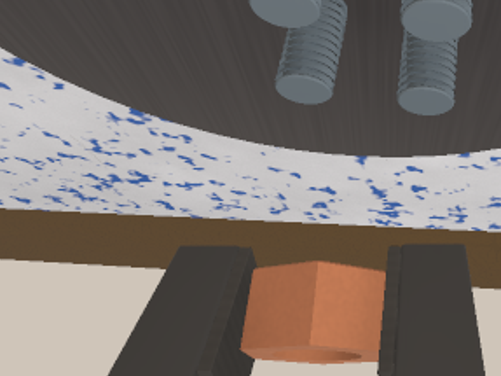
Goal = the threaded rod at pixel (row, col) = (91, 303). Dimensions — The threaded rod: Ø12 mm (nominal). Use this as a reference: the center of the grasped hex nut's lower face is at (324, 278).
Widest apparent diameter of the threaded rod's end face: 58 px
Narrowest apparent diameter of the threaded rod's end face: 27 px
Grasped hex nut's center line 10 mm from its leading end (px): (317, 354)
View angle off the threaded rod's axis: 63 degrees

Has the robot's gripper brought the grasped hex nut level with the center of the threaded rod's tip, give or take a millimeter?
No
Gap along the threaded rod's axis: 36.5 mm
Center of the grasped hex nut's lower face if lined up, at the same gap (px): (260, 285)
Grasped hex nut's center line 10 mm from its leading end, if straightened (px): (312, 353)
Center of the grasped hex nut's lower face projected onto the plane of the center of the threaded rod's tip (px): (358, 70)

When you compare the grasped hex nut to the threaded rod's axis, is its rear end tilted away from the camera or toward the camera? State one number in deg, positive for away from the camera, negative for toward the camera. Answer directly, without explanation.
-1

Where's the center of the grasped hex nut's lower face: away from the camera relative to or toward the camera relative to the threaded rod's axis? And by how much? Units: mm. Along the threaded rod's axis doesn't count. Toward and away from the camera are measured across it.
Toward, 12.0 mm

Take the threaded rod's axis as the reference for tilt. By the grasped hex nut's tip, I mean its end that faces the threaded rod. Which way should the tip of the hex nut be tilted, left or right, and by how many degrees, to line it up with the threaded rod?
Right, 4 degrees

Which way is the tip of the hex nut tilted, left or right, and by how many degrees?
Left, 4 degrees
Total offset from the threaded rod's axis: 15.3 mm
